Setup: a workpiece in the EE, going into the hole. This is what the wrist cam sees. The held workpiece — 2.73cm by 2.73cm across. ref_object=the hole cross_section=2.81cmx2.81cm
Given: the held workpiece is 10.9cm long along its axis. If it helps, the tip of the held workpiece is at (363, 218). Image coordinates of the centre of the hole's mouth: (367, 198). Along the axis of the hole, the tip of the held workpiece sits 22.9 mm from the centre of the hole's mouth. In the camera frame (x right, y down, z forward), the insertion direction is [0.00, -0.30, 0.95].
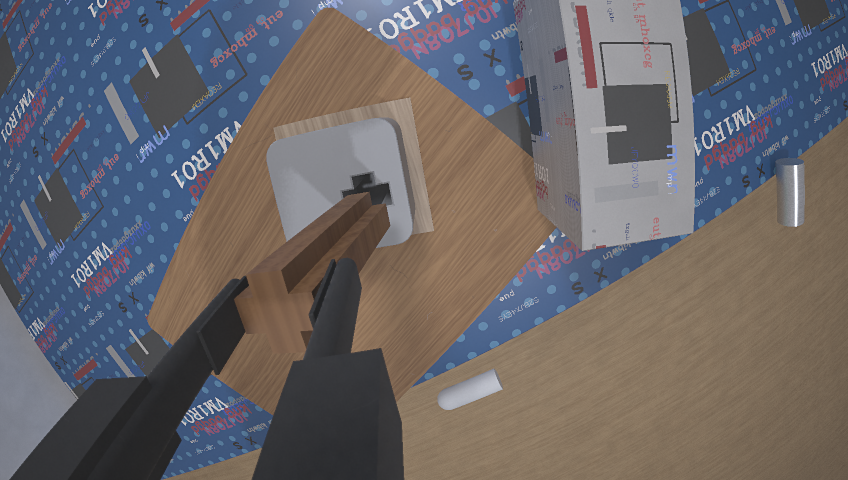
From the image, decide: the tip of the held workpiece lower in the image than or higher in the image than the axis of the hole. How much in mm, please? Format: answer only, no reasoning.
6 mm lower

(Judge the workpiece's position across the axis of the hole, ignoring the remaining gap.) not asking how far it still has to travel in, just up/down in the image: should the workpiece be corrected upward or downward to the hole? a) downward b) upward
b

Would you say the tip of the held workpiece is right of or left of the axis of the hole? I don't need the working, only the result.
right

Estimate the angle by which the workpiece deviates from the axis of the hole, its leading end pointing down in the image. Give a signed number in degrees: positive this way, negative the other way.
-1

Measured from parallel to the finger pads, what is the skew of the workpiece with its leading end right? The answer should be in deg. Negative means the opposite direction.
10

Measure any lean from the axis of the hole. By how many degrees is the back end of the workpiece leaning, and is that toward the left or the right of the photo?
6°, toward the left.

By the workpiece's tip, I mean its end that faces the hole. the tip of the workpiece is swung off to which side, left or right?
right
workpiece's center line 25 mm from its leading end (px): (350, 231)
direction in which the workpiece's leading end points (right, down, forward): [0.11, -0.31, 0.94]
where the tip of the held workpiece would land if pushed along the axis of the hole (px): (369, 208)
